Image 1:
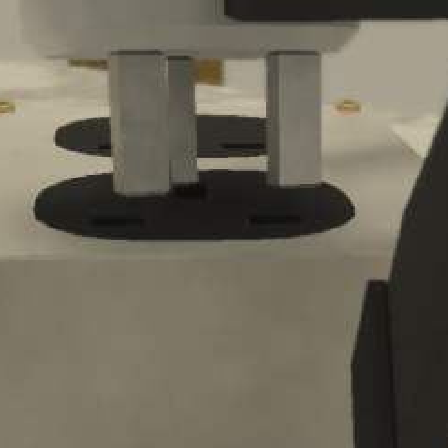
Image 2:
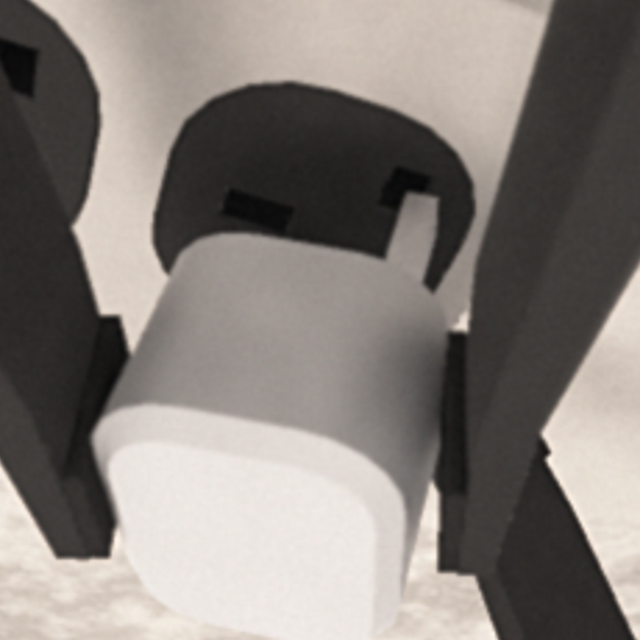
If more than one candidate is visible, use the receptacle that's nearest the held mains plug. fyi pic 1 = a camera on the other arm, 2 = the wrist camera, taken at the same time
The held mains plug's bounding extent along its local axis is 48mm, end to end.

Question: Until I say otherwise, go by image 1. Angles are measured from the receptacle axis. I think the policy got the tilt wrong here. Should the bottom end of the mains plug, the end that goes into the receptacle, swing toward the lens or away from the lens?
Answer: away

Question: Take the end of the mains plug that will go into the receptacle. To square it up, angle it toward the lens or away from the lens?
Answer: Away from the lens

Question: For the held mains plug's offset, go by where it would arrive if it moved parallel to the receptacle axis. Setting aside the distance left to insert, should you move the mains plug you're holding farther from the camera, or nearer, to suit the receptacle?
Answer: Farther
